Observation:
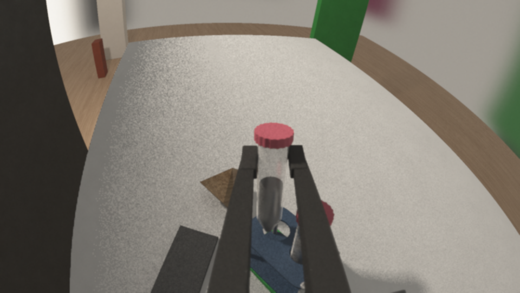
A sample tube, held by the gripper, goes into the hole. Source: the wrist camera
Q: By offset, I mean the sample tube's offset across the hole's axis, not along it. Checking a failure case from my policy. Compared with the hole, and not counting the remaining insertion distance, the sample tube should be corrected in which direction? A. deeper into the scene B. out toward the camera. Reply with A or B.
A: A
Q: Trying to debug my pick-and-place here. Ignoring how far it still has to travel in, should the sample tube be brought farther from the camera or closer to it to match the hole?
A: Farther
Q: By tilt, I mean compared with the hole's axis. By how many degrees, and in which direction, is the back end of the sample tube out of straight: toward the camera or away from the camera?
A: 5.8°, away from the camera
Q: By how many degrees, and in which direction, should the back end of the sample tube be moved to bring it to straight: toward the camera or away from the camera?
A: 5.8°, toward the camera
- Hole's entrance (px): [276, 229]
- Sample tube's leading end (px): [268, 230]
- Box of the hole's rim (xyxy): [263, 218, 290, 240]
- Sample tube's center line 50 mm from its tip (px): [271, 186]
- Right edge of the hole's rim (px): [290, 230]
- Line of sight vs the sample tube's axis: 40.8°
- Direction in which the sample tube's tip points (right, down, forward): [-0.02, 0.87, 0.49]
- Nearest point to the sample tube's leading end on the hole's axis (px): [276, 228]
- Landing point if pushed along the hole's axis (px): [268, 231]
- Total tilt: 5.8°
